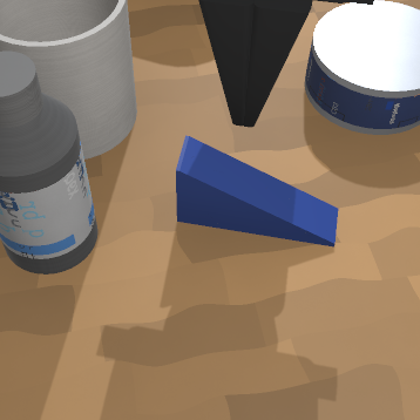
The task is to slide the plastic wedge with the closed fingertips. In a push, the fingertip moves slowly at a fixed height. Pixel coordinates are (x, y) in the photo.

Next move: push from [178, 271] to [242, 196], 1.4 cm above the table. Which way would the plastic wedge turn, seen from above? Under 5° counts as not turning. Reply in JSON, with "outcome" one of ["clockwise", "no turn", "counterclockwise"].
{"outcome": "no turn"}
